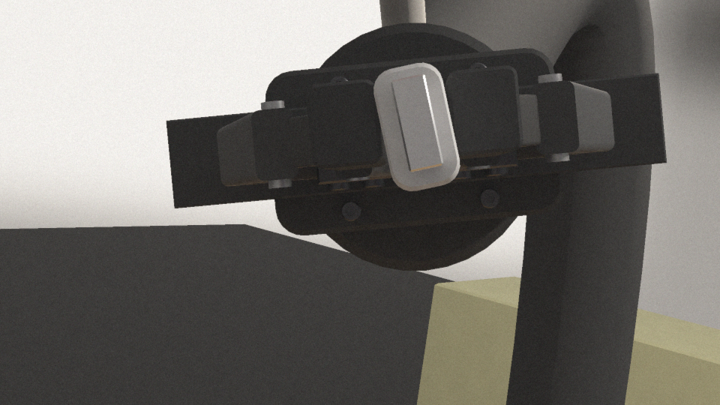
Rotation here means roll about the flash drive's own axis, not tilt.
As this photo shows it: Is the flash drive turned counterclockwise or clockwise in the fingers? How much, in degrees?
counterclockwise, 7 degrees
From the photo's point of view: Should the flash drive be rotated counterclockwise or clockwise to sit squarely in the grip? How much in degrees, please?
clockwise, 7 degrees
